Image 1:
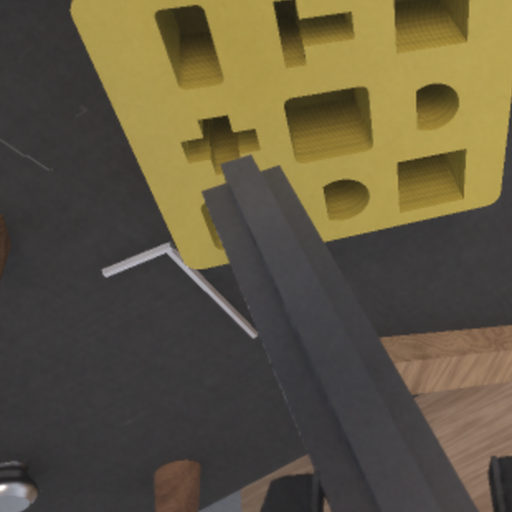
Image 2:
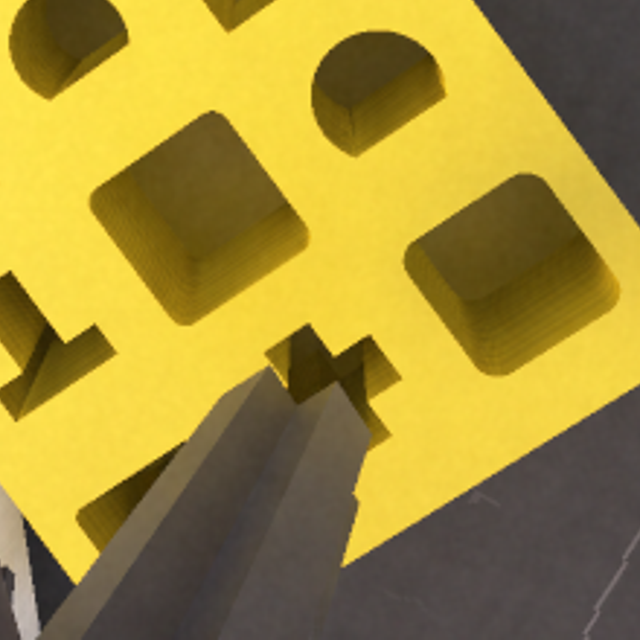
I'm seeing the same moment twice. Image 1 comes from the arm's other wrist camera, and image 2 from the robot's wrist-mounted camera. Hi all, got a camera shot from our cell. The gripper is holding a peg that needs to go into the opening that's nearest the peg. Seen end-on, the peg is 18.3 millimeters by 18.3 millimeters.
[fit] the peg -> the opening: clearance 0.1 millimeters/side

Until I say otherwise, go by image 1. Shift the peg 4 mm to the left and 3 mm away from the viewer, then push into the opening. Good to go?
No. Tilt the peg's rear end 13 degrees to the left and 2 degrees away from the viewer, pivoting on its tip. Then make that move, and slide it straight in.
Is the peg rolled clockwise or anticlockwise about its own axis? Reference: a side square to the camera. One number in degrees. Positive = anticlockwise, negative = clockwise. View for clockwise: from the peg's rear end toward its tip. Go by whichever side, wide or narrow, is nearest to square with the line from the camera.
-7
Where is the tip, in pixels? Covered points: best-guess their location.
(244, 188)
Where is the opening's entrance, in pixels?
(221, 146)
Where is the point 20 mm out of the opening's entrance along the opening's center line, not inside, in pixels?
(225, 198)
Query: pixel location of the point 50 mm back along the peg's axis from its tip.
(325, 355)
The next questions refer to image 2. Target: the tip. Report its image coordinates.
(289, 448)
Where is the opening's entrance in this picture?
(327, 394)
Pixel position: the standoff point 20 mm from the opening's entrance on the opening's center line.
(330, 467)
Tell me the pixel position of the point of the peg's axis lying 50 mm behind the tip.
(203, 619)
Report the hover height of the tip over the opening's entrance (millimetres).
21 mm
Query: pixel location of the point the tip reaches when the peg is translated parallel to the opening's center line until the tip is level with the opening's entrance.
(290, 374)
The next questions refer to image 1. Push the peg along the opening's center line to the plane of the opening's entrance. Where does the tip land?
(238, 135)
